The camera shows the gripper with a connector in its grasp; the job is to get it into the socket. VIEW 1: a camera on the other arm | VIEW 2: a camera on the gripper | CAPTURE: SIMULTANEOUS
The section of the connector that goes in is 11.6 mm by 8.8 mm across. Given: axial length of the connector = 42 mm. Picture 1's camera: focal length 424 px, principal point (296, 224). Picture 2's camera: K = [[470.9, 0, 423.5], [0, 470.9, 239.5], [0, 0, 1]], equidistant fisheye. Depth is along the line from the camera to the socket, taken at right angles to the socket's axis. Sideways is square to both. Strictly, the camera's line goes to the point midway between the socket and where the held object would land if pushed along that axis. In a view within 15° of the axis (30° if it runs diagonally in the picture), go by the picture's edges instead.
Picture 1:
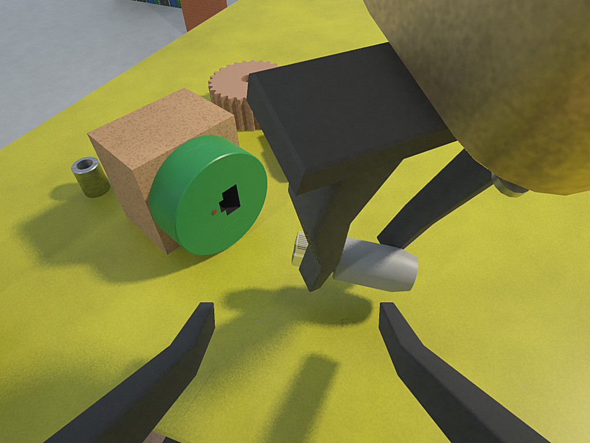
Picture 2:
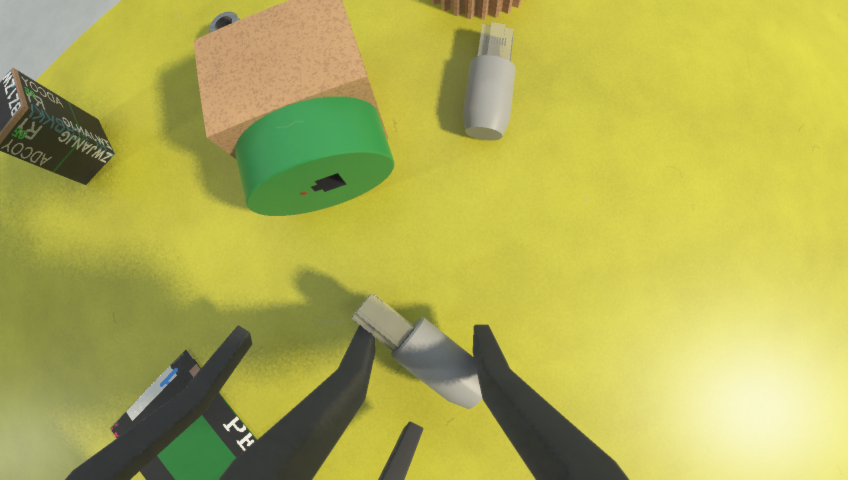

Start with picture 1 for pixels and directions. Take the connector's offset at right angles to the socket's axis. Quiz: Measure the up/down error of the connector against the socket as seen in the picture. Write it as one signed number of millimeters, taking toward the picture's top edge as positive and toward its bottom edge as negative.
-0.7 mm

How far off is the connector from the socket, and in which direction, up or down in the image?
0.7 mm down

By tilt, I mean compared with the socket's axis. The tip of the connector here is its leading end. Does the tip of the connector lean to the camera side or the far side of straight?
It leans to the camera side, by 24°.

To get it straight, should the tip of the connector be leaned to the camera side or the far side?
Lean it 24° to the far side.

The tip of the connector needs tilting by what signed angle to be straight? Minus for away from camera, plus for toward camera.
-24°

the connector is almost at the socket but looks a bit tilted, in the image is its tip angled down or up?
its tip is angled down.
